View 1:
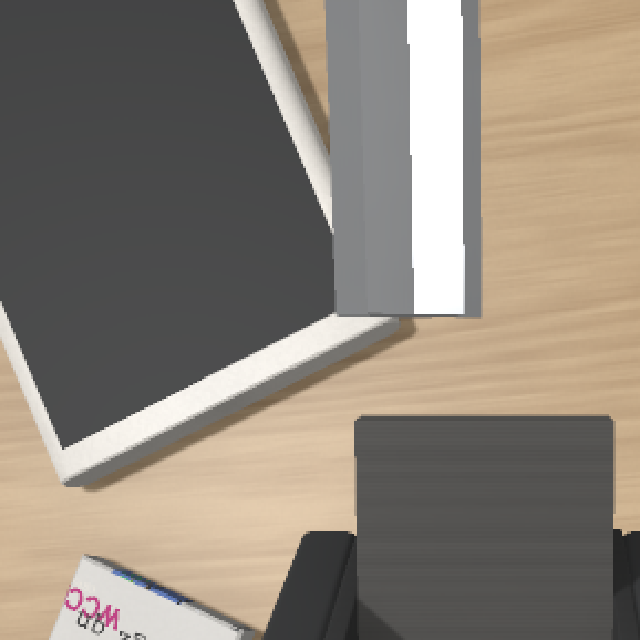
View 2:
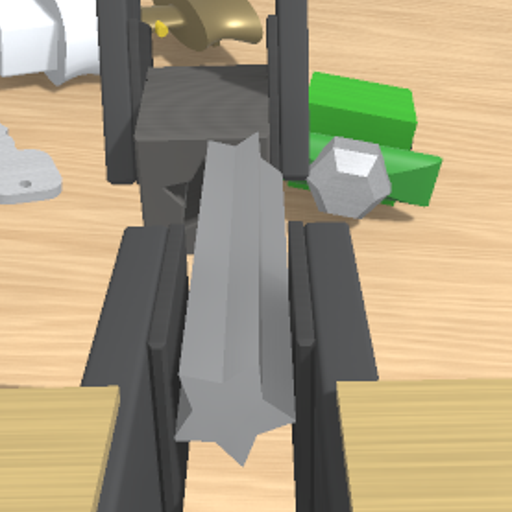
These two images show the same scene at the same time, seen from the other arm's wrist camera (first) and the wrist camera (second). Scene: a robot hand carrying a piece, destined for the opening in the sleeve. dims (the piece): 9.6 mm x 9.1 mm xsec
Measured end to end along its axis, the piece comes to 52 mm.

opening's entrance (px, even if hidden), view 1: (488, 424)
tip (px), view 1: (411, 315)
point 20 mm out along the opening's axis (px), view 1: (487, 130)
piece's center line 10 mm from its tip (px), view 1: (407, 149)
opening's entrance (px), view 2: (205, 198)
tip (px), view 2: (240, 168)
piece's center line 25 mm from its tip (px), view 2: (236, 258)
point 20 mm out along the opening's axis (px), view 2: (199, 285)
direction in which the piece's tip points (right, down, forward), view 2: [0.00, -0.50, 0.87]
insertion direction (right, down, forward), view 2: [-0.01, -0.60, 0.80]
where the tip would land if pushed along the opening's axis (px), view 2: (240, 144)
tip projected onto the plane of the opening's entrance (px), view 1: (412, 416)
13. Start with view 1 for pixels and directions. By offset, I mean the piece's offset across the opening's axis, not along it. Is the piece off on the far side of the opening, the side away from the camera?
No
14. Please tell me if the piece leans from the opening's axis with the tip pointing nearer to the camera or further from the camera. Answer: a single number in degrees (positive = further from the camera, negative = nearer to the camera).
+7
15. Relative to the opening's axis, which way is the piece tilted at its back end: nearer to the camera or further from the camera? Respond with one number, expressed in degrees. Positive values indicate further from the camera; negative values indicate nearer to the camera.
-7
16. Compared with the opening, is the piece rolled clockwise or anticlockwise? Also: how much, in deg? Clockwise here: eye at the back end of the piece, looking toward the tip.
clockwise, 27°
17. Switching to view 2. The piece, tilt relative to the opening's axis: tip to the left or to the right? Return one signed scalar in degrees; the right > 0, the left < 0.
+1
